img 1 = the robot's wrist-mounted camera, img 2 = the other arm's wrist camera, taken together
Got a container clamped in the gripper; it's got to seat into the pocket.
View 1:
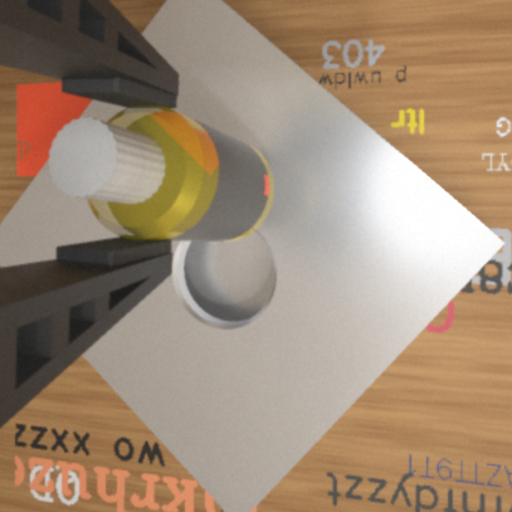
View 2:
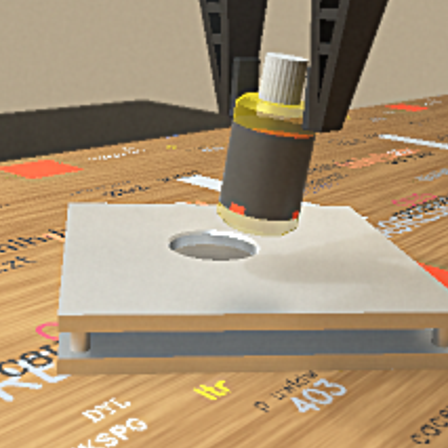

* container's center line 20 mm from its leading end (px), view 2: (268,157)
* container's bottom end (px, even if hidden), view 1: (230,191)
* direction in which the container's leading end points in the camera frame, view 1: [0.25, 0.11, 0.96]
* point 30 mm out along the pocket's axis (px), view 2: (218,151)

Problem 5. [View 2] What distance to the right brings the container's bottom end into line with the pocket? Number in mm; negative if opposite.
-12.3

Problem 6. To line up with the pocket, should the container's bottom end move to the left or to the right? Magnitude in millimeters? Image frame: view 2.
12.3 mm left
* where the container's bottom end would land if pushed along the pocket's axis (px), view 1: (252,191)
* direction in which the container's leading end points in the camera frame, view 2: [-0.15, 0.95, 0.26]
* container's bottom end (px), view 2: (255,224)
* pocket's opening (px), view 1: (223,273)
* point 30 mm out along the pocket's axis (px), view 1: (161,296)
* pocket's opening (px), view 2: (213,244)

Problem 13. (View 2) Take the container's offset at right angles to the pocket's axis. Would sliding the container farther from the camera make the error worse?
No

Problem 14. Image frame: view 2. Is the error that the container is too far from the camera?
No
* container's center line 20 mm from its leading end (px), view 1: (185,181)
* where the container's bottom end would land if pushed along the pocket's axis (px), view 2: (252,268)

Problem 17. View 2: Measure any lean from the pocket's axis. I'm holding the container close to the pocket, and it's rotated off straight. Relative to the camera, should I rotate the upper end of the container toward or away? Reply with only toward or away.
away

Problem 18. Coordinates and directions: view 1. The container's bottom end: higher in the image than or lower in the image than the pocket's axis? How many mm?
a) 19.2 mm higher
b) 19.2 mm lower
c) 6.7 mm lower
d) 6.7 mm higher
a
